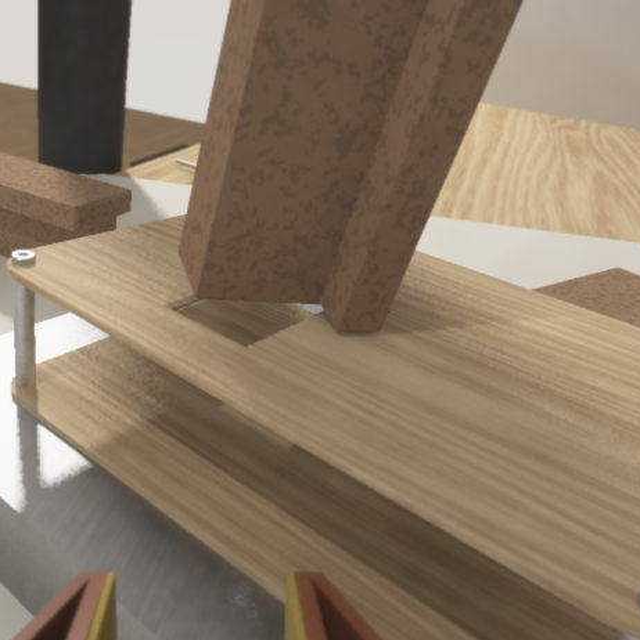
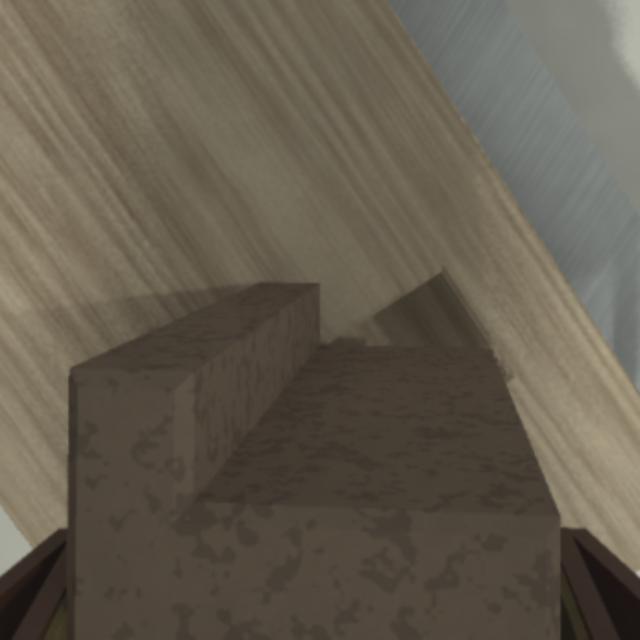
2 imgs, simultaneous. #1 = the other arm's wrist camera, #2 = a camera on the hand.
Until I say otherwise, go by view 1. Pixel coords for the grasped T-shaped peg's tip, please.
[267, 283]

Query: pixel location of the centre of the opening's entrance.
[266, 299]

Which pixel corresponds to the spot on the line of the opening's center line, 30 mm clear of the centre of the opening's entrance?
[289, 164]

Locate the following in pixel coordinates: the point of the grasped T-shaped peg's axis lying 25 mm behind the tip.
[299, 176]

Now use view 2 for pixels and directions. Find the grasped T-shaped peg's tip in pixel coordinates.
[374, 399]

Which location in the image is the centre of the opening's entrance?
[372, 388]

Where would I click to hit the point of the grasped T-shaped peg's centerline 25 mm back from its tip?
[362, 439]

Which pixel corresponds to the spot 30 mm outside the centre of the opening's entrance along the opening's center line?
[372, 465]

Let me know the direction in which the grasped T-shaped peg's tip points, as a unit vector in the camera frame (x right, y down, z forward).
[0.09, 0.01, 1.00]

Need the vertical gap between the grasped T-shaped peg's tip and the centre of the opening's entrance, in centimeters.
0.37 cm

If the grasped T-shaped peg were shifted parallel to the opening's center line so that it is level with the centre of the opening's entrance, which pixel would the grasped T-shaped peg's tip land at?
[374, 391]

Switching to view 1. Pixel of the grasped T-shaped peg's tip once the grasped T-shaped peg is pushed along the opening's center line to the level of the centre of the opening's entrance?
[264, 298]

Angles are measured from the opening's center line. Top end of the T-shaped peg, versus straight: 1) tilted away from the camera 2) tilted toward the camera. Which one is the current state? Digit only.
2

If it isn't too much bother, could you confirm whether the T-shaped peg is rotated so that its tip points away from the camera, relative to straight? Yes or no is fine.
Yes

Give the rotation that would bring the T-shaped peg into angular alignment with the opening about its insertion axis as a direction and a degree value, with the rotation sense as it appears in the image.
anticlockwise 33 deg

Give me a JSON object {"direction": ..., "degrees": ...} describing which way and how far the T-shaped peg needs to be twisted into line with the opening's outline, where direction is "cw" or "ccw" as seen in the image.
{"direction": "ccw", "degrees": 33}

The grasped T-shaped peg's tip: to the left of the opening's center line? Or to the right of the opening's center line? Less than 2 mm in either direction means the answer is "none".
none

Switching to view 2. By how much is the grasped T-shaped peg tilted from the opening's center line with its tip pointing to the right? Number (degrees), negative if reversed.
4

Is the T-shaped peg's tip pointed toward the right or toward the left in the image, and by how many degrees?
Toward the right, 4°

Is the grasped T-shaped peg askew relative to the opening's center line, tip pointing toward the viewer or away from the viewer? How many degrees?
away, 8 deg
